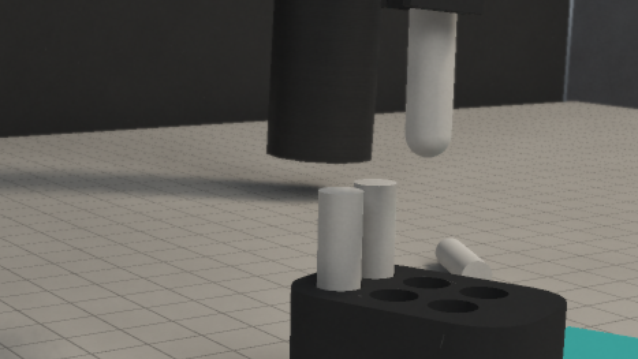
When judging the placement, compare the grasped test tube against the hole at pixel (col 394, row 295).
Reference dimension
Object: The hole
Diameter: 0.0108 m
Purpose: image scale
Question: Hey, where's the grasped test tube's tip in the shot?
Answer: (427, 157)
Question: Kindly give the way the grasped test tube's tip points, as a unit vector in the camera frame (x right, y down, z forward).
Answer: [-0.02, 0.98, 0.21]
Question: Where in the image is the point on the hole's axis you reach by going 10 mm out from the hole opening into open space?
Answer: (395, 250)
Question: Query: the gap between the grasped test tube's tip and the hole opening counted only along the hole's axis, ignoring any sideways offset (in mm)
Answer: 29.4
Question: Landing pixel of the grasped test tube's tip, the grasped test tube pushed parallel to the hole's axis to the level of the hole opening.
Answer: (421, 290)
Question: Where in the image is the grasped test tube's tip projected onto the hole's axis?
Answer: (399, 159)
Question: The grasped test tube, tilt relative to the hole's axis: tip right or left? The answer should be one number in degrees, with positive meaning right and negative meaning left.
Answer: 0
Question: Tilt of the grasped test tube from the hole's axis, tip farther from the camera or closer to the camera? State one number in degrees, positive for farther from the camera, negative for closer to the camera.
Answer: -3
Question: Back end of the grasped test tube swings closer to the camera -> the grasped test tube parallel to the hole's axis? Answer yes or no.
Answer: Yes
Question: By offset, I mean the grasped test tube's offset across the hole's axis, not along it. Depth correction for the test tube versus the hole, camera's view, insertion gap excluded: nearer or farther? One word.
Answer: nearer
